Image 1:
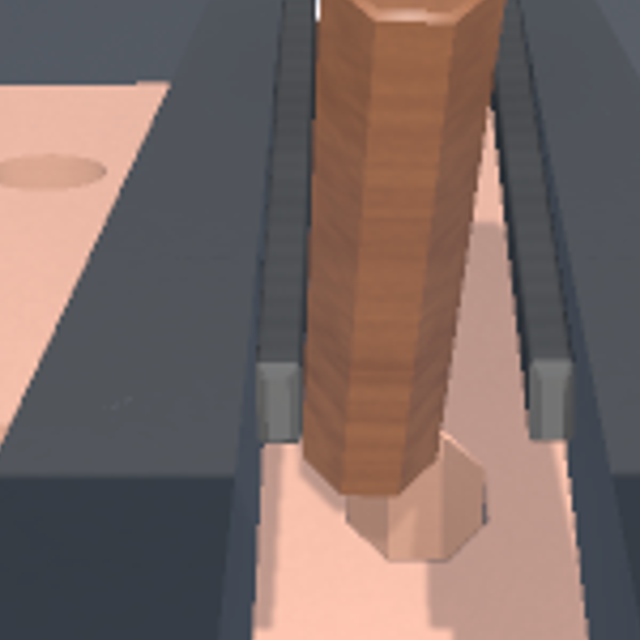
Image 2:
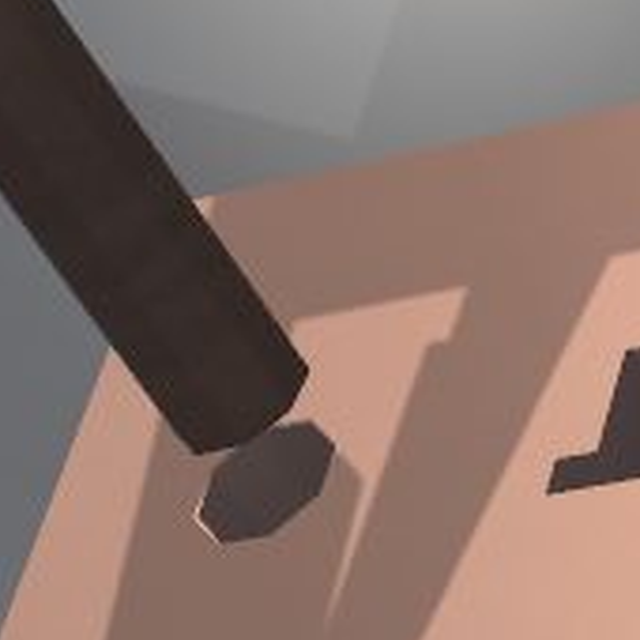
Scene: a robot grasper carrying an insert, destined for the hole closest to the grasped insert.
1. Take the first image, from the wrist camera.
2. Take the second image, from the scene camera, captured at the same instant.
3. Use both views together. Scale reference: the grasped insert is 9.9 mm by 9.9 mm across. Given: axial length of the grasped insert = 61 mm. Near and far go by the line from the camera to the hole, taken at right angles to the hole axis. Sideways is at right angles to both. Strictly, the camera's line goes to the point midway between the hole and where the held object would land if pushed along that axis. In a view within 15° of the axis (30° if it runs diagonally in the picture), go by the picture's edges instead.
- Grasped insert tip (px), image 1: (369, 433)
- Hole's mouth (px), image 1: (416, 494)
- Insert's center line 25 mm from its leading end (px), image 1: (384, 270)
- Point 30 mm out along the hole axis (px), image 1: (418, 252)
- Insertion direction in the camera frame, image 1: [0.03, 0.75, 0.66]
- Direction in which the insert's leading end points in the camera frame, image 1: [-0.02, 0.64, 0.77]
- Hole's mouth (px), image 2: (264, 481)
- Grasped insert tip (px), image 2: (246, 406)
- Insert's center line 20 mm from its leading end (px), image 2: (90, 188)
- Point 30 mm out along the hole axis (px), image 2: (27, 199)
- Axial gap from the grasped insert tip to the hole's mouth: 8 mm
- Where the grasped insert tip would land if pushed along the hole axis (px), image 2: (304, 477)
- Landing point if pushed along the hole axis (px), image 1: (370, 491)
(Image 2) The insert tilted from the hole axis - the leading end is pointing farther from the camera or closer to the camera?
Closer
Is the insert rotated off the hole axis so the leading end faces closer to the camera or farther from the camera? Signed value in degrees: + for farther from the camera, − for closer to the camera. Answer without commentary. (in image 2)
-8
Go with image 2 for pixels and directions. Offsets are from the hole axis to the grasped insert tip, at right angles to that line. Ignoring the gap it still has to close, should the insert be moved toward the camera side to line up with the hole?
No
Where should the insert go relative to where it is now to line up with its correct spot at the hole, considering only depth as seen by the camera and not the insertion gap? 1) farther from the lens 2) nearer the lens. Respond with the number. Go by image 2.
1
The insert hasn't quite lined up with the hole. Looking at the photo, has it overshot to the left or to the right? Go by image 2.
It has overshot to the right.
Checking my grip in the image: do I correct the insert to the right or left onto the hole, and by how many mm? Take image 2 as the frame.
Left, 2 mm
